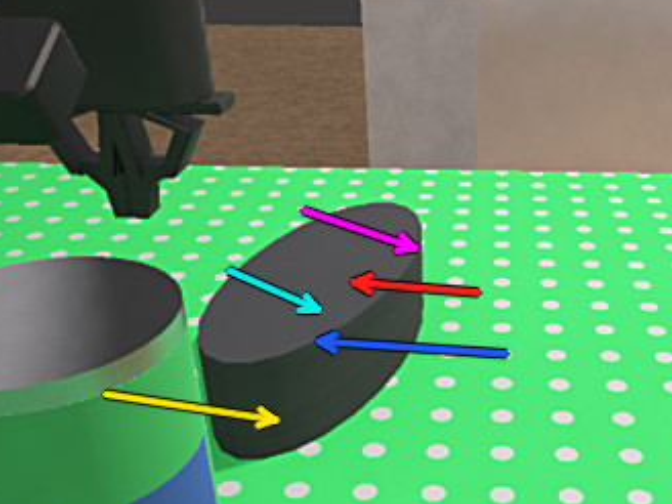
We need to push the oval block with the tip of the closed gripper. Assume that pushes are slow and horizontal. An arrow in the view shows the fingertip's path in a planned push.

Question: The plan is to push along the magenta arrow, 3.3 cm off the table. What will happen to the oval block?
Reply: It slides, and turns clockwise by about 30° (seen from above).
